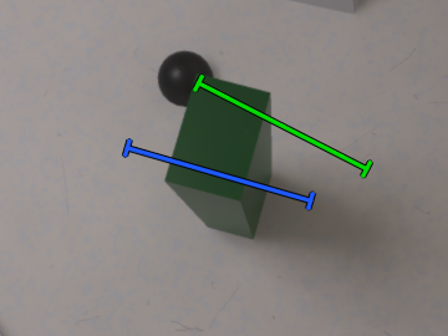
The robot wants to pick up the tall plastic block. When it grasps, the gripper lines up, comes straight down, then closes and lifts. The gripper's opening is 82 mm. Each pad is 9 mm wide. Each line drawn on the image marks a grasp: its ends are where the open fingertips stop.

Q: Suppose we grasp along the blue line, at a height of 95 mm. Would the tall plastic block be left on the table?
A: No.
